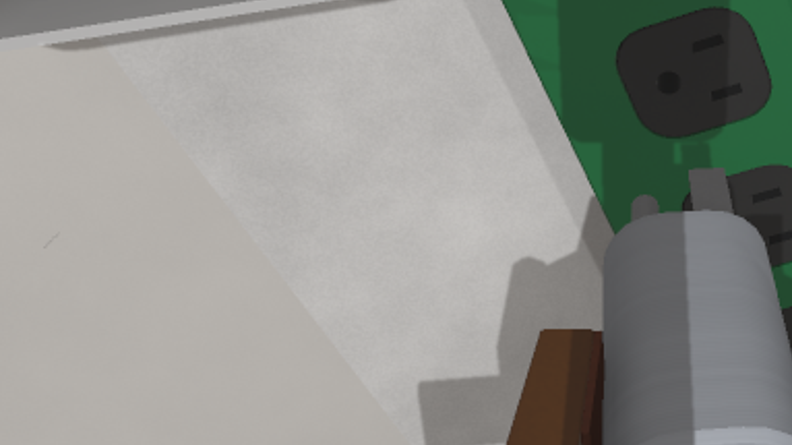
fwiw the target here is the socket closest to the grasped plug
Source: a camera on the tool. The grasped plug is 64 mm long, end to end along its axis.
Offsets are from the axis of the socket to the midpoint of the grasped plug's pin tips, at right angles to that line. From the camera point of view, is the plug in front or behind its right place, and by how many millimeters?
Behind, 2 mm
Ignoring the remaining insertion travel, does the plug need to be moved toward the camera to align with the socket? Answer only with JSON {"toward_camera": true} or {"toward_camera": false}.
{"toward_camera": true}
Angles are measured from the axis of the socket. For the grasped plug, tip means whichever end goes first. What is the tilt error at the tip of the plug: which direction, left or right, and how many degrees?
Left, 5°
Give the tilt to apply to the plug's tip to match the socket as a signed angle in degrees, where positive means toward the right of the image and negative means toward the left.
+5°
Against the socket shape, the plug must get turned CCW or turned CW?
CCW
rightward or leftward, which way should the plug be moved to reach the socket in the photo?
rightward
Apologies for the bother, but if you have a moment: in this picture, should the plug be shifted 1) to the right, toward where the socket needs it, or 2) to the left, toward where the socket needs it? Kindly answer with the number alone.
1
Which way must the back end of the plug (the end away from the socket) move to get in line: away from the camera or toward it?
Away from the camera
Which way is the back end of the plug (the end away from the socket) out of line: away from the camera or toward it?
Toward it
